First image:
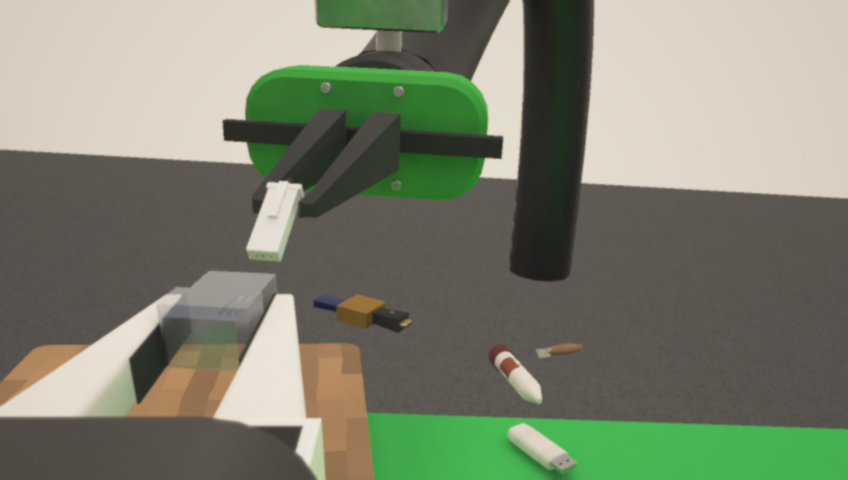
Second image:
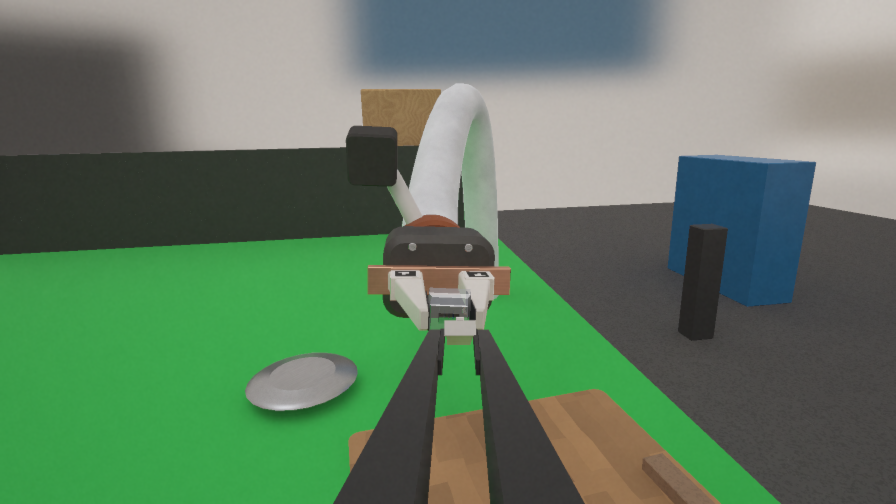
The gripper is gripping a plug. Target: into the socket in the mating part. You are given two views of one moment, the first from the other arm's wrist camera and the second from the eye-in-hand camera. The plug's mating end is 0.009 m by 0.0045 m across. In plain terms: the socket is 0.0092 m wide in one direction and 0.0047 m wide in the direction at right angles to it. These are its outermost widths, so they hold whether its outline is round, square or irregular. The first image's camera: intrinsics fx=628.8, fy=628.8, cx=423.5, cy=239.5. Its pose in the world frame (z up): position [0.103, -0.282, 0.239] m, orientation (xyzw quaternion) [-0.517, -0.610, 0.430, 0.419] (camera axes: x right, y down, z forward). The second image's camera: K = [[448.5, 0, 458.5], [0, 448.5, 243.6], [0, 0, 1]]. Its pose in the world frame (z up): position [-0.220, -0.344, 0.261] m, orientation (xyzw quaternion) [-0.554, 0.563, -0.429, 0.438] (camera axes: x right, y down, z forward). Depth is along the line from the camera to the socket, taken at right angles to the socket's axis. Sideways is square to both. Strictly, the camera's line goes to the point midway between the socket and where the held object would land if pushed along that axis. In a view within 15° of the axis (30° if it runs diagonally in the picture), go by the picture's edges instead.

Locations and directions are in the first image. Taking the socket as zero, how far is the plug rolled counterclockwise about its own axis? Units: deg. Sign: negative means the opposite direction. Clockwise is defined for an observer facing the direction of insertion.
2.3
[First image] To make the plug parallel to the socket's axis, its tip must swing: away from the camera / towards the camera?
towards
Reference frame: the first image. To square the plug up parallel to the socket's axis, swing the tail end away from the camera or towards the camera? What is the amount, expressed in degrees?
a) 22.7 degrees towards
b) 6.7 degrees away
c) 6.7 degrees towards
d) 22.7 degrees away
d
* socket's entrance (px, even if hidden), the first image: [245, 294]
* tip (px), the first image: [263, 256]
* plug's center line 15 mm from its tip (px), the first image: [276, 216]
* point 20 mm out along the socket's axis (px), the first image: [273, 264]
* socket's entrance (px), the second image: [448, 318]
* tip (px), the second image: [458, 339]
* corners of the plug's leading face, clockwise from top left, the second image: [447, 333], [470, 333], [470, 344], [447, 344]
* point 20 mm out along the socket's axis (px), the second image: [447, 335]
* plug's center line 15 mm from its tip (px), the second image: [459, 333]
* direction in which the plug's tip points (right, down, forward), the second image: [-0.02, 0.34, 0.94]
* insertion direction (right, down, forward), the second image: [0.00, -0.18, 0.98]
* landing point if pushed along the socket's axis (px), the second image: [458, 317]
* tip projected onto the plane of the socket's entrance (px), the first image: [227, 292]
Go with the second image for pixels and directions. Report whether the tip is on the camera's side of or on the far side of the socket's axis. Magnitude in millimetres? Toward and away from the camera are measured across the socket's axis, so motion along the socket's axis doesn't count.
0.5 mm to the camera's side
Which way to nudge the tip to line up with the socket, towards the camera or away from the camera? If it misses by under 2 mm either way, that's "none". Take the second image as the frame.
none
